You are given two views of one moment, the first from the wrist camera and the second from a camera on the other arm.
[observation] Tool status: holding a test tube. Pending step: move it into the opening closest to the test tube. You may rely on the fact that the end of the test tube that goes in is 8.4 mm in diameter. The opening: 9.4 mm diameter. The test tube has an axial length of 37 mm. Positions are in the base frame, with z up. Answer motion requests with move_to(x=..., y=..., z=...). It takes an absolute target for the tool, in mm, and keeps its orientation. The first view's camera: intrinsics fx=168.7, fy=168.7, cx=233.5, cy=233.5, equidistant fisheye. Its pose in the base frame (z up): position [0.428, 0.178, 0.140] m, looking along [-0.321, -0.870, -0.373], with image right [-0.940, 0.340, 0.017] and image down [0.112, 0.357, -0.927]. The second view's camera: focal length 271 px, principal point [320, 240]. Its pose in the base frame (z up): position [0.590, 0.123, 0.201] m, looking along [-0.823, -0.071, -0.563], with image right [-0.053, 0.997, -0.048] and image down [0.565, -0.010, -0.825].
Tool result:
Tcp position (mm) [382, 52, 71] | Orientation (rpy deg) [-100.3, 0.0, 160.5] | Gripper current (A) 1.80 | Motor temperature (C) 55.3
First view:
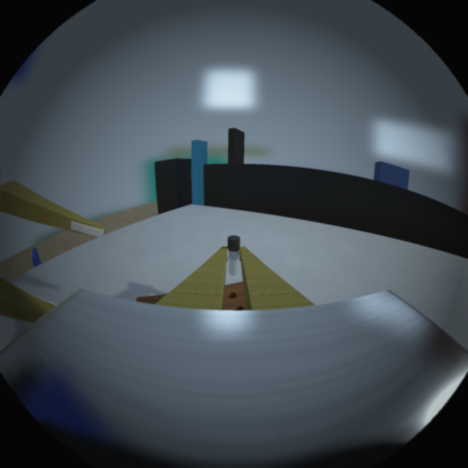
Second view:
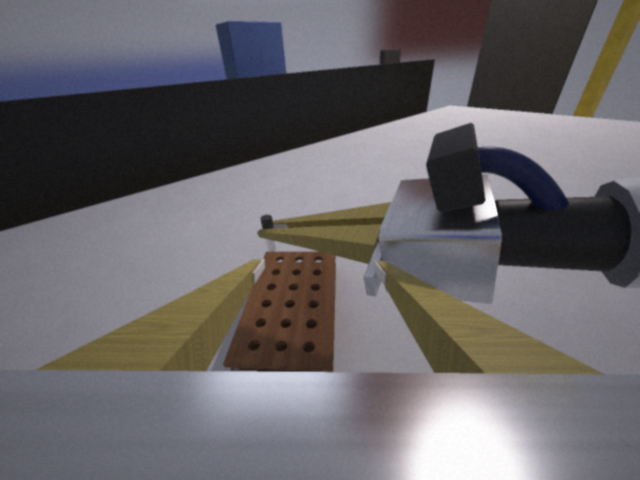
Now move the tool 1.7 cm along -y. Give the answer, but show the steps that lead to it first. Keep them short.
Now at [382, 52, 71]
Move by [0, -17, 0]
x: 382 + 0 = 382
y: 52 - 17 = 35
z: 71 + 0 = 71
Answer: move_to(x=382, y=35, z=71)
